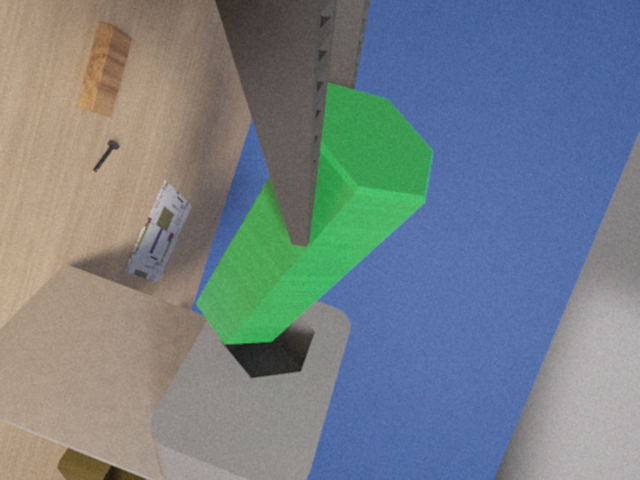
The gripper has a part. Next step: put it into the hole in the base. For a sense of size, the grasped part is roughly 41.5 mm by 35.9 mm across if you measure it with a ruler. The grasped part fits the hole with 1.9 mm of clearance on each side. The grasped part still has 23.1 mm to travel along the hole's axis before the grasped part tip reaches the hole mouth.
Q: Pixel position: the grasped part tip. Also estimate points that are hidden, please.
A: [242, 304]
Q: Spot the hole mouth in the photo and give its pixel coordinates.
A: [269, 336]
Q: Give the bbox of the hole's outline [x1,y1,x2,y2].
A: [223, 301, 313, 377]
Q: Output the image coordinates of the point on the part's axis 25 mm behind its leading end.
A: [262, 279]
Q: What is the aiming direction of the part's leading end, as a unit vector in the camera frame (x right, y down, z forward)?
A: [-0.44, 0.50, 0.74]
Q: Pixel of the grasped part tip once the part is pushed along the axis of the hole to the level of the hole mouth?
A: [239, 331]
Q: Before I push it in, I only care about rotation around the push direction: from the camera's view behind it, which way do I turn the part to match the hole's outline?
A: Clockwise
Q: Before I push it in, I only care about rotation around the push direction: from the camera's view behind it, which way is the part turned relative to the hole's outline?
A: Counterclockwise
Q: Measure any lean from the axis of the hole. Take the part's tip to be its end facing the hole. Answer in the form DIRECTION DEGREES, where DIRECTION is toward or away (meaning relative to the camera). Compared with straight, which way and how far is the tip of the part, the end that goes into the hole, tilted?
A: away 9
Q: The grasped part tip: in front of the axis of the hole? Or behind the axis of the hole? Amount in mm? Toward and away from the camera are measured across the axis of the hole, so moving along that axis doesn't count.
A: 0.3 mm behind
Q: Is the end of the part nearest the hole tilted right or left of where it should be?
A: left
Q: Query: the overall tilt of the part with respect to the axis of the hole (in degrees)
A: 18
